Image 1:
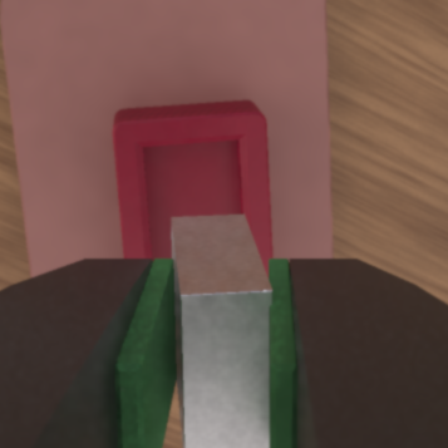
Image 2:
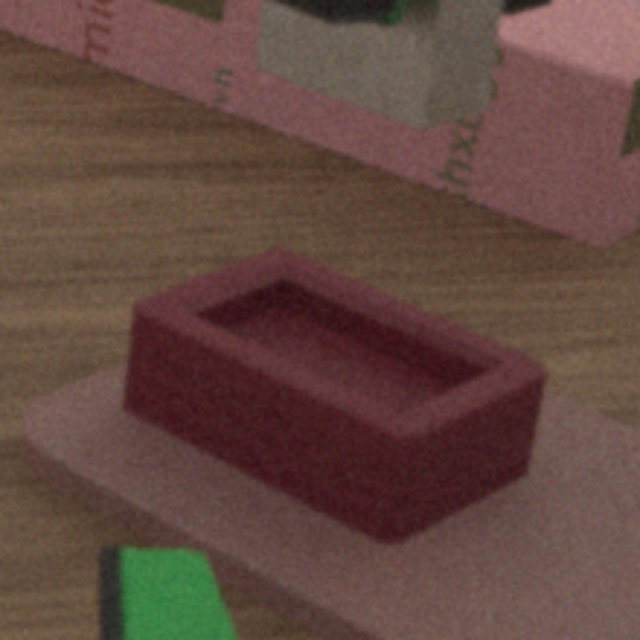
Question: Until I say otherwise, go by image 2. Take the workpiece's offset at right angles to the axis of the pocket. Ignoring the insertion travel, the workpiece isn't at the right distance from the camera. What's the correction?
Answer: Bring it closer to the camera.
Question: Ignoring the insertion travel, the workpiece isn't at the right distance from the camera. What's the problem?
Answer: It's too far from the camera.
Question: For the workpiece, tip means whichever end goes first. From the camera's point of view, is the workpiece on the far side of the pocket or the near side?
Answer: The far side
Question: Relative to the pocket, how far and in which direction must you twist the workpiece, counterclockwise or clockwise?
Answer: Twist it 3° counterclockwise.
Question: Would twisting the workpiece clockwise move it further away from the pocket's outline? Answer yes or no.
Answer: Yes
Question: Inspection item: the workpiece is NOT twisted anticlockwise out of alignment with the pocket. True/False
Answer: True
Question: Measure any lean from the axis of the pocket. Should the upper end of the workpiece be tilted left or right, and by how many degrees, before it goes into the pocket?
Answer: Right, 2 degrees
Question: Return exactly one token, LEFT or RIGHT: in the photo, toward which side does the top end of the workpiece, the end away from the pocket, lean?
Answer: LEFT
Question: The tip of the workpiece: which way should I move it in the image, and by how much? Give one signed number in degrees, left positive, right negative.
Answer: 2°
